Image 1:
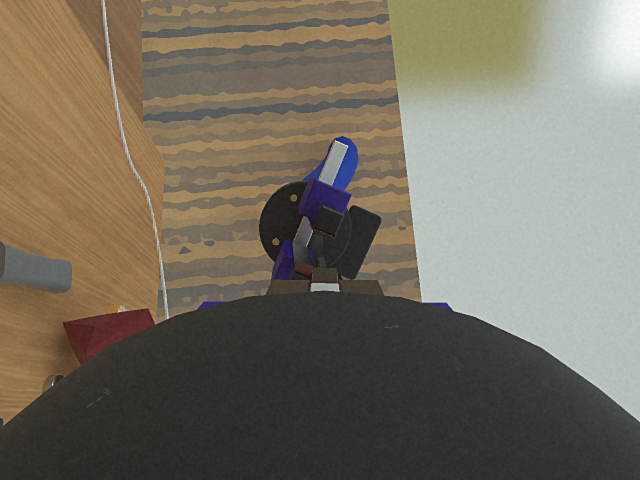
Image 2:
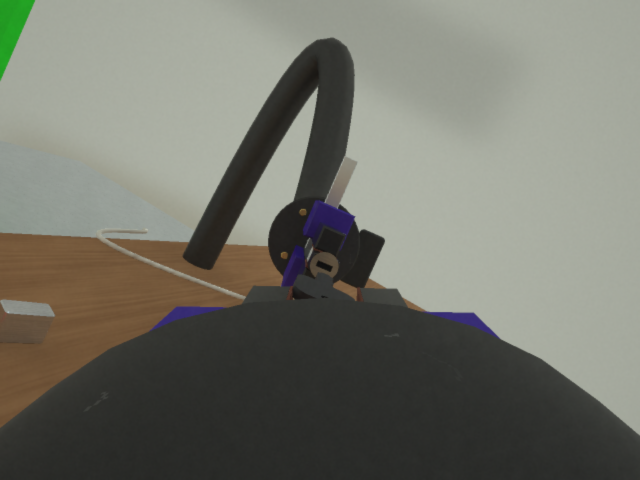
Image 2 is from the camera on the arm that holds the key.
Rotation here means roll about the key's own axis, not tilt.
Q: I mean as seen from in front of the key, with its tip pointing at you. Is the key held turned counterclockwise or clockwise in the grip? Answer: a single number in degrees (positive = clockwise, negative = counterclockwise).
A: -23.4

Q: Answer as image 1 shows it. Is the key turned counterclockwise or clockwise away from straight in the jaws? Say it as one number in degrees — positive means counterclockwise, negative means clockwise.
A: 23.4
